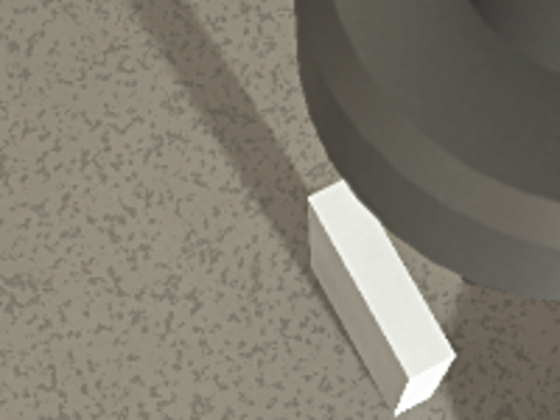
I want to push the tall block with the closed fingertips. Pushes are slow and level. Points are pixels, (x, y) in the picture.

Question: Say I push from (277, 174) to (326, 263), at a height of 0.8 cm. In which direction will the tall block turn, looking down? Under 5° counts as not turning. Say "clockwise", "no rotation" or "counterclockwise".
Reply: no rotation
